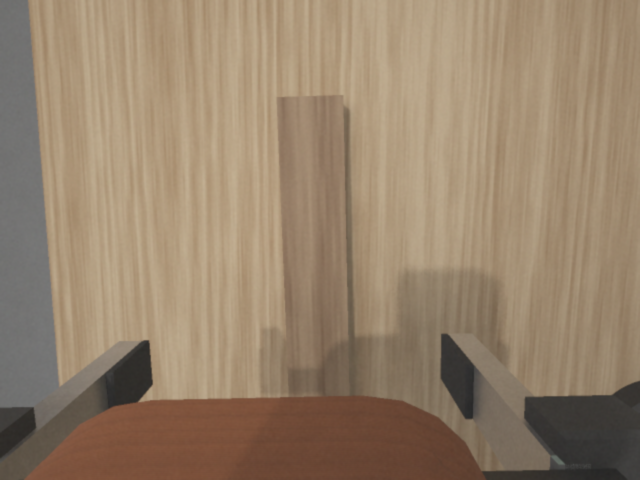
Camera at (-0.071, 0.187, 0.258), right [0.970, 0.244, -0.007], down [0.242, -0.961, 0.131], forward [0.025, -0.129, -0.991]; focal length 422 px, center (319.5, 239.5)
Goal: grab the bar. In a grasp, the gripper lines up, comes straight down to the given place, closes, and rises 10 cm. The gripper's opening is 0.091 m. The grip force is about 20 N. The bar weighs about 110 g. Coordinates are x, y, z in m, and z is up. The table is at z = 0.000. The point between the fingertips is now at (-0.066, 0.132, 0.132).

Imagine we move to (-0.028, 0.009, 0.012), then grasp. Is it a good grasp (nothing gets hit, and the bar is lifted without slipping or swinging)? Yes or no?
Yes

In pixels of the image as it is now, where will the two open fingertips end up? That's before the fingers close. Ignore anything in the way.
(249, 476) and (392, 473)
